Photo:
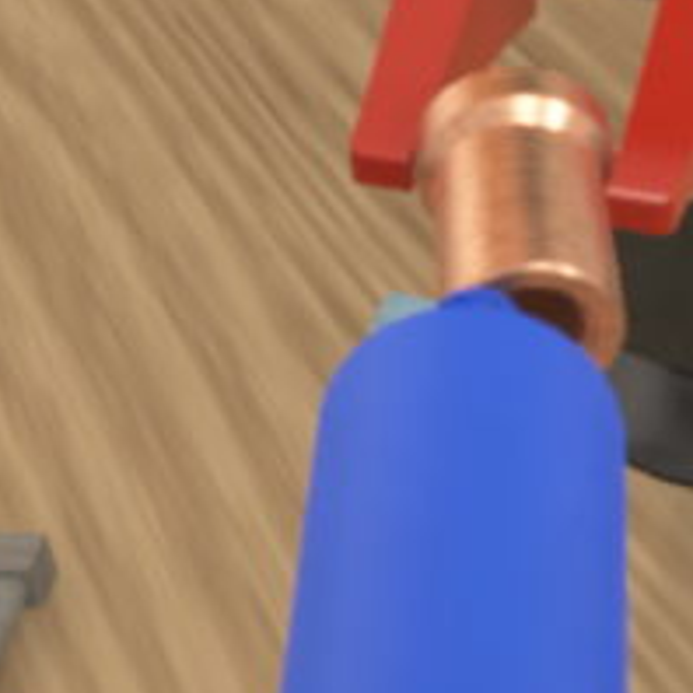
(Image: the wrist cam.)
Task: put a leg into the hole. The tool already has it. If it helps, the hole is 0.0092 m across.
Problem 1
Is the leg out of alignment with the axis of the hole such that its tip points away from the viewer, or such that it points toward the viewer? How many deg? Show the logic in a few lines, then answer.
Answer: If it were straight, the leg would be seen about 45° from end-on
It's seen about 28° from end-on
Its back end leans 45 - 28 = 17° toward the viewer, so its tip points away from the viewer
Final answer: 17° away
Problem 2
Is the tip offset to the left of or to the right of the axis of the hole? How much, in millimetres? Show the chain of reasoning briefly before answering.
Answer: Tip at (476, 328), hole at (532, 335)
Gap along the axis ≈ 1.2 mm
Pushed straight in, it lands at (476, 318)
Its miss has a component of 54.6 px to the left
Scale that way ≈ 12.21 px/mm
Offset = 54.6 / 12.21 = 4.5 mm
Final answer: 4.5 mm left
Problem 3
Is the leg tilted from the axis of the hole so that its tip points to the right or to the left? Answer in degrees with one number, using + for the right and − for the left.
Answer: 3
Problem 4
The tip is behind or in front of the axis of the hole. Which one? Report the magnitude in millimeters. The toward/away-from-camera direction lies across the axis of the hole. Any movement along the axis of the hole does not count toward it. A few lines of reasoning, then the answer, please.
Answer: Tip at (476, 328), hole at (532, 335)
Gap along the axis ≈ 1.2 mm
Pushed straight in, it lands at (476, 318)
Its miss has a component of 20.6 px toward the viewer
Scale that way ≈ 8.73 px/mm
Offset = 20.6 / 8.73 = 2.4 mm
Final answer: 2.4 mm in front
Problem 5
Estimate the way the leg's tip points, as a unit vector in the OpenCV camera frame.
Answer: [0.09, -0.34, 0.93]
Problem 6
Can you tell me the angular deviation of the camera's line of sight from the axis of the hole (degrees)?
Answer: 45
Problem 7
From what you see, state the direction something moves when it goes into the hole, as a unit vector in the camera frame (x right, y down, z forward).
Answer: [0.00, -0.60, 0.80]
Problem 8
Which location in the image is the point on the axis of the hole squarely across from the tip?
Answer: (533, 345)
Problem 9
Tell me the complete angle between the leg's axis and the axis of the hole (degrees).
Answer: 17
